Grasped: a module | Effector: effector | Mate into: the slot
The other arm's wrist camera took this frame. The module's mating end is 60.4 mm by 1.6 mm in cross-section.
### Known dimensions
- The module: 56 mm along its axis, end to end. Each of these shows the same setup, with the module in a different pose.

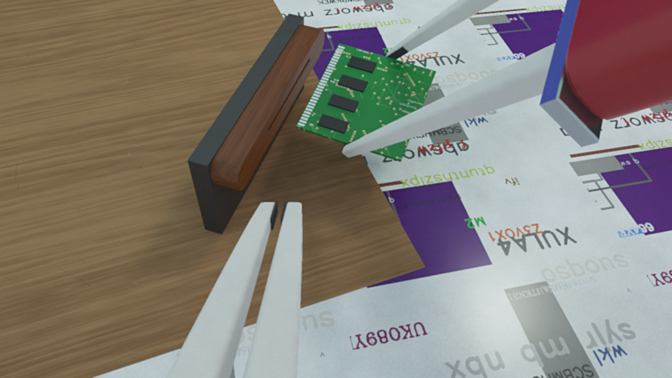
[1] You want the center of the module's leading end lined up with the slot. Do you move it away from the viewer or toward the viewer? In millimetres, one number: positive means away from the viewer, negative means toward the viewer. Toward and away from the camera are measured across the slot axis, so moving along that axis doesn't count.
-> -8.9
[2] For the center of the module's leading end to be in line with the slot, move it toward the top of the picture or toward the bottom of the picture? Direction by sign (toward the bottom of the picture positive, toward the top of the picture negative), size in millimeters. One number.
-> 7.8
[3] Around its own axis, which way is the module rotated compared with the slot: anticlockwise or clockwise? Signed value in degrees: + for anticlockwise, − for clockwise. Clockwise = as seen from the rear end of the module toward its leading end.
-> 11.6
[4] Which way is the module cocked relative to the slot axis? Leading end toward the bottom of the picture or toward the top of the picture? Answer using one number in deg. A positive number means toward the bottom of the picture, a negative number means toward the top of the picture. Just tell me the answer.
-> -3.2
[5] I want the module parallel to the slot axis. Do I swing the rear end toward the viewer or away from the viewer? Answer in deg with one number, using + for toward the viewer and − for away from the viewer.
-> -2.2
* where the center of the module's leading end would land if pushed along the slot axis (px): [298, 78]

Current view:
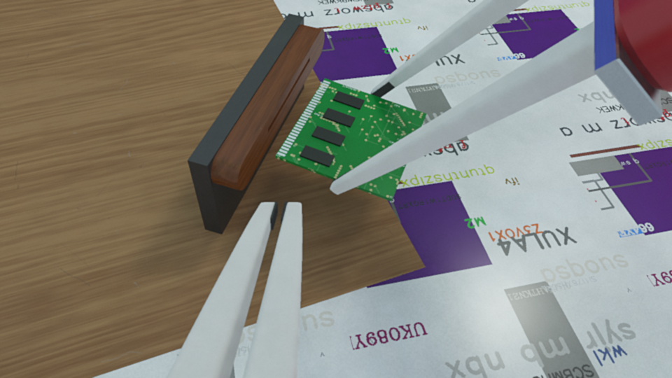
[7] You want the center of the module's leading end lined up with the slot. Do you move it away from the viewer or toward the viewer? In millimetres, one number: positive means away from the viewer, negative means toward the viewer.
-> 18.1
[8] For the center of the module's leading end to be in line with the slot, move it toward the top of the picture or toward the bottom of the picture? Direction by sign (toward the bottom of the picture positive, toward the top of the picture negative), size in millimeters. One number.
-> -9.8
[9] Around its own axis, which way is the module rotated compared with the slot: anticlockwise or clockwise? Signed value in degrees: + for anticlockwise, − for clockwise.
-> 0.0
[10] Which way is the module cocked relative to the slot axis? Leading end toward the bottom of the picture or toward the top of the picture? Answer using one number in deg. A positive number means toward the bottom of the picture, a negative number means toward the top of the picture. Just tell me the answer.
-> -5.4
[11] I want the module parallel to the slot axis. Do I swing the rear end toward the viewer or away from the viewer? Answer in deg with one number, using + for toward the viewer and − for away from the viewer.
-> 0.5
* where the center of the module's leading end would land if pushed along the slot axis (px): [275, 108]

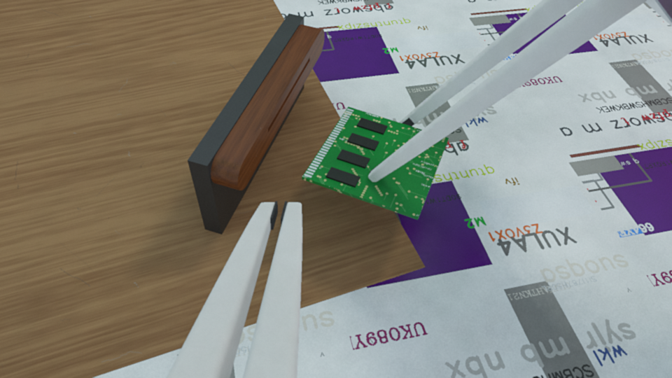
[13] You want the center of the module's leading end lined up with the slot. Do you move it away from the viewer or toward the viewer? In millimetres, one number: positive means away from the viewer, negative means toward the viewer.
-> 10.3
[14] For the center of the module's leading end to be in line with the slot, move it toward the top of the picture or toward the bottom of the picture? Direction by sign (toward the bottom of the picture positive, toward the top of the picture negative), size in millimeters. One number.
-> -19.0
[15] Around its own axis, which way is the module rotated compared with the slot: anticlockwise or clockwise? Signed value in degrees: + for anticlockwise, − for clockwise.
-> -5.2
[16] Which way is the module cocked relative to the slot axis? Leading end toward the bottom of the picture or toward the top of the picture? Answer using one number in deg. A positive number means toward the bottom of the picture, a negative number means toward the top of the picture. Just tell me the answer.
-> -3.5
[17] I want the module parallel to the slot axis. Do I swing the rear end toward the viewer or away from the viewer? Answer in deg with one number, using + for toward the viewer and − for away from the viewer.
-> -2.8
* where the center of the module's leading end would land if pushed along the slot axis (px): [276, 126]

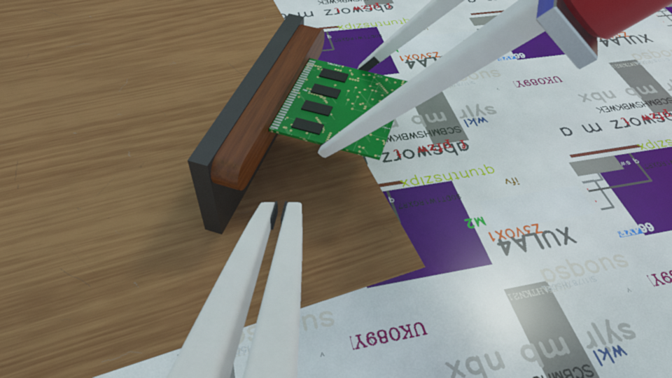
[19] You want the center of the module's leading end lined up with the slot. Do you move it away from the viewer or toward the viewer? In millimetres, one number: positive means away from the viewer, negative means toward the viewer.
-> 0.0
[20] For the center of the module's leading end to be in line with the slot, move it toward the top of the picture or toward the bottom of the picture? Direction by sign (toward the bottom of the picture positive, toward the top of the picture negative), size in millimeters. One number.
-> 0.0
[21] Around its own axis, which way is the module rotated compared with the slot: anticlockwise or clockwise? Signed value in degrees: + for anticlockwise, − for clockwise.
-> 0.0
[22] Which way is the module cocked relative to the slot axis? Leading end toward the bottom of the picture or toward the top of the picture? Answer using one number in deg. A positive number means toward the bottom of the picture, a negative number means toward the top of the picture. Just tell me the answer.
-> 0.0
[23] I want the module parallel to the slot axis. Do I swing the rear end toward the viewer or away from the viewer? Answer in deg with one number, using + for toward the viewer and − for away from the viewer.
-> 0.0
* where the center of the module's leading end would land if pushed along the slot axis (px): [290, 92]

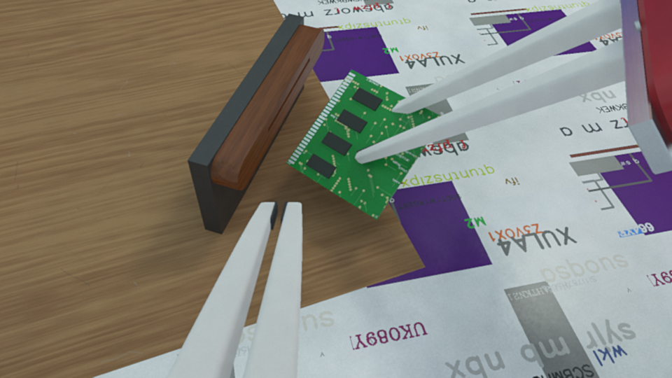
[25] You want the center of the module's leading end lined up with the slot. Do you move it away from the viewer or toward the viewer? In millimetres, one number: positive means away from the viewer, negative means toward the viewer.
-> -0.5
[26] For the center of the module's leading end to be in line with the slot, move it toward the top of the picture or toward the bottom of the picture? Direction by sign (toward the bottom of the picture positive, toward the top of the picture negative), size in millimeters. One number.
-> -8.3
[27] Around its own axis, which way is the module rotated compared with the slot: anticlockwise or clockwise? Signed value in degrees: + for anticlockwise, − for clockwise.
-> 27.5
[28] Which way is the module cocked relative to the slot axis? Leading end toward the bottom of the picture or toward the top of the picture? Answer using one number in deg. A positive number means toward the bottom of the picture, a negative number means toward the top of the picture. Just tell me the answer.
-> -13.7
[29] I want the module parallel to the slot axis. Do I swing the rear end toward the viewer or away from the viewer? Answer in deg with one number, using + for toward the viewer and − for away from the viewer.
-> -13.3
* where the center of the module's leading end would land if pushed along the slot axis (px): [287, 107]

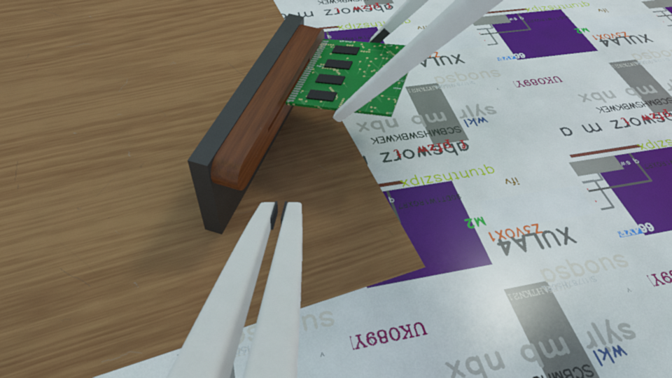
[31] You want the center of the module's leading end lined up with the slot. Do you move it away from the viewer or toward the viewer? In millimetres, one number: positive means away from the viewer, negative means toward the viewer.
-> -17.9
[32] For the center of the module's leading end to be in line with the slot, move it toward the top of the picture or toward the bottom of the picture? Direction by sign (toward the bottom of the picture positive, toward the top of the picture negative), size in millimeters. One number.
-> 13.4
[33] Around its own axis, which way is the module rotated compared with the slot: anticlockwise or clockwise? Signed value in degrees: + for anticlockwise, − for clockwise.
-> -0.4
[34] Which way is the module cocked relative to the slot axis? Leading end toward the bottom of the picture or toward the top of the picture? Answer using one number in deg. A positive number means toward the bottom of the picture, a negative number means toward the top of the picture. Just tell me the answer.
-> 7.2
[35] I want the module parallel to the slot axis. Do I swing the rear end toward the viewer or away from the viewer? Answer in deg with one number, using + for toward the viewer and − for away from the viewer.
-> -6.7
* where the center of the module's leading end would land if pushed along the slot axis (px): [304, 69]

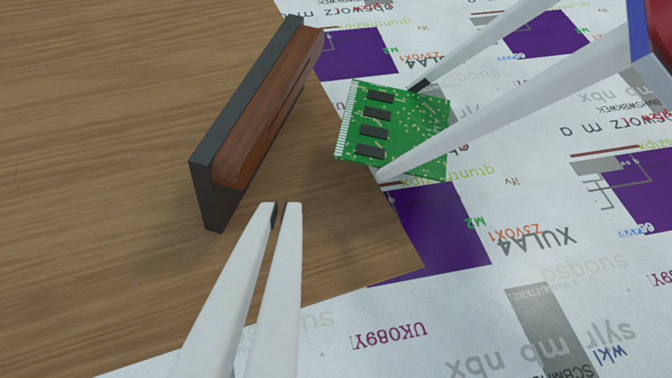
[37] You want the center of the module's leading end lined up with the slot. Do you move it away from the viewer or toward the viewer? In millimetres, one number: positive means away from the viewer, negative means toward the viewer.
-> -4.5
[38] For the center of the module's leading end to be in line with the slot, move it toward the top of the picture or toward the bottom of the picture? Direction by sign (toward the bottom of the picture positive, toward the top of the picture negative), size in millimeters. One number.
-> -5.2
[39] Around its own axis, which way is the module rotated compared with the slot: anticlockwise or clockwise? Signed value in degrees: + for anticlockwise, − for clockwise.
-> 0.0
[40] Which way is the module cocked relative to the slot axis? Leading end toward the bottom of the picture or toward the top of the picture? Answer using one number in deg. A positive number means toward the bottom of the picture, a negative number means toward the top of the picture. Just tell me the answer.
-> 1.6
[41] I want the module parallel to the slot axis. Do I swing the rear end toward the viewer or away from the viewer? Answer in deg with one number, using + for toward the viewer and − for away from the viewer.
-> 8.7
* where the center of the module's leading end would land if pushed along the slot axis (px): [290, 102]

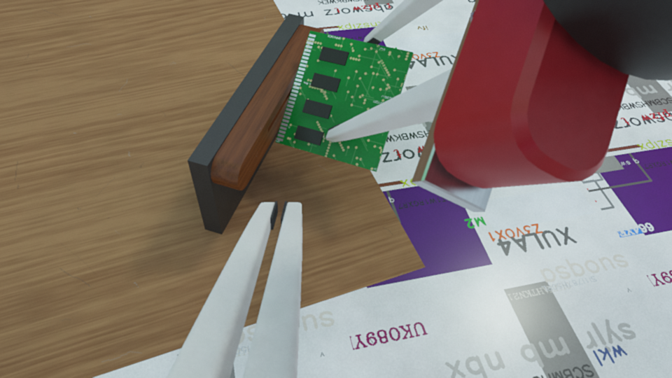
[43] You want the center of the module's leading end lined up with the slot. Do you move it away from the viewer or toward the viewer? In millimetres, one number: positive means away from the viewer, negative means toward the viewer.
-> 2.0
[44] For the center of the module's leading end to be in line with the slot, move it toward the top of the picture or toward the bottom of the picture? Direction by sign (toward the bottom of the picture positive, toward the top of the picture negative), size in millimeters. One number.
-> 3.1
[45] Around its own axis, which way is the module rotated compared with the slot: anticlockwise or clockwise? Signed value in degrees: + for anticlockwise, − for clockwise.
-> 38.3
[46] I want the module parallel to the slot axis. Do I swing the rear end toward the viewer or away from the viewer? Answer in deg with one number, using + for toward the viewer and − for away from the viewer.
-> -9.7
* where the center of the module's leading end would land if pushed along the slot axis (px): [290, 86]
